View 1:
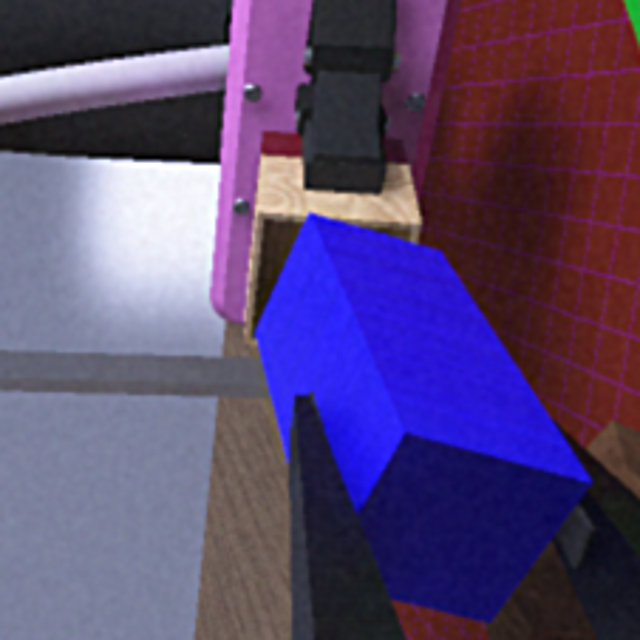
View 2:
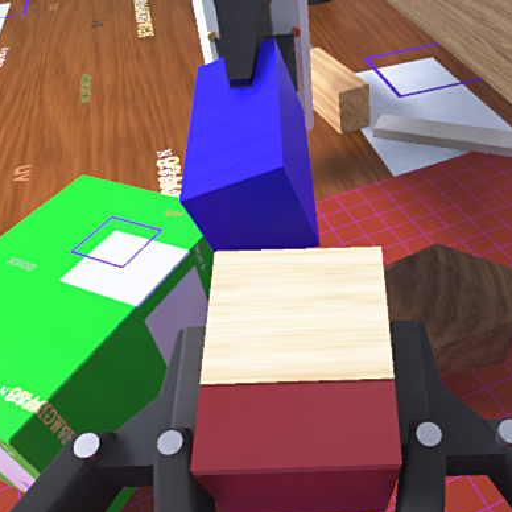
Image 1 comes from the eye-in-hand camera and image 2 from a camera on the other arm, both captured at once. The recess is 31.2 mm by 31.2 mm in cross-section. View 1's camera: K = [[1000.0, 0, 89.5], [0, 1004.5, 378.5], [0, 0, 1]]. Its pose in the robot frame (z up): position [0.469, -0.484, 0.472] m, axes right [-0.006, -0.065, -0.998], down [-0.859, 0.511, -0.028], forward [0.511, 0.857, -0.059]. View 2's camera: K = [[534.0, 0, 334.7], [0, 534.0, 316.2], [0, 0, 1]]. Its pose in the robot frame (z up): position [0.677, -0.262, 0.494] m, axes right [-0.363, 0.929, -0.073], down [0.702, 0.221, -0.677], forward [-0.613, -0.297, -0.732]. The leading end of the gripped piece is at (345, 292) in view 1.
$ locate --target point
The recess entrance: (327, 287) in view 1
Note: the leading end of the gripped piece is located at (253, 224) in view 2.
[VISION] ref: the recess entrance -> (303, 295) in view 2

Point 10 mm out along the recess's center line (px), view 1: (328, 311)
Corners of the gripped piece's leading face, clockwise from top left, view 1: (309, 211), (440, 251), (378, 366), (255, 332)
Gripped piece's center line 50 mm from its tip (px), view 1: (410, 442)
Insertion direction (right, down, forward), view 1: [0.16, -0.59, 0.79]
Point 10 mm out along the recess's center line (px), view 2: (303, 261)
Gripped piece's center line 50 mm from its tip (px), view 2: (253, 122)
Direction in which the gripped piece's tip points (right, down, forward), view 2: [0.10, 0.76, -0.64]
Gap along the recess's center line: 23.2 mm
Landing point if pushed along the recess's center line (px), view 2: (248, 300)
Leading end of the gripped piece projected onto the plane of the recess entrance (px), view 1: (340, 236)
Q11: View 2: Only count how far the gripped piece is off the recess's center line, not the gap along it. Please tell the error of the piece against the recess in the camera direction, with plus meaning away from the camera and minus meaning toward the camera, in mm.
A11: +2.6 mm
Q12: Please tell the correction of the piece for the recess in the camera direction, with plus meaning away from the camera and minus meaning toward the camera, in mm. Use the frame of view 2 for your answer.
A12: -2.6 mm
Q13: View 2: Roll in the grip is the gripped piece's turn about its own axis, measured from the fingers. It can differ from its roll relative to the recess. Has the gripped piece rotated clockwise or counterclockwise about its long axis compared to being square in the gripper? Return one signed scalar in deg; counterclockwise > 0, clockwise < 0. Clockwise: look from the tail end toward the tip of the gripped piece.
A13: -17
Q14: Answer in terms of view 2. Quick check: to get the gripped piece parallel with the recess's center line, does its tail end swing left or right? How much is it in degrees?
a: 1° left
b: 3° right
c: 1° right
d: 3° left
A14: b
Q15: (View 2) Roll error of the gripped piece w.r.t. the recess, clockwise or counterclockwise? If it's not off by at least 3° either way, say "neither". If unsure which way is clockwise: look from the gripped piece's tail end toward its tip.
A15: Clockwise
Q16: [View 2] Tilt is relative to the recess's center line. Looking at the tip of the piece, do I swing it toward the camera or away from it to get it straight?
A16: Away
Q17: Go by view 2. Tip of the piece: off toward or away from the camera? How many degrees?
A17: Toward, 9°
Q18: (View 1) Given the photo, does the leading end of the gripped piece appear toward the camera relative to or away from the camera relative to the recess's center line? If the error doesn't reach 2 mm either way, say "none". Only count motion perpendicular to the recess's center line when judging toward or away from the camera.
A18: Toward
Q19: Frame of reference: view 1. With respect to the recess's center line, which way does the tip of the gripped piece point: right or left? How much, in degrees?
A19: Left, 9°
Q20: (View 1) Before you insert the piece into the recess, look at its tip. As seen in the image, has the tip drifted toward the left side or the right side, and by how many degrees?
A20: The left side, 9 degrees
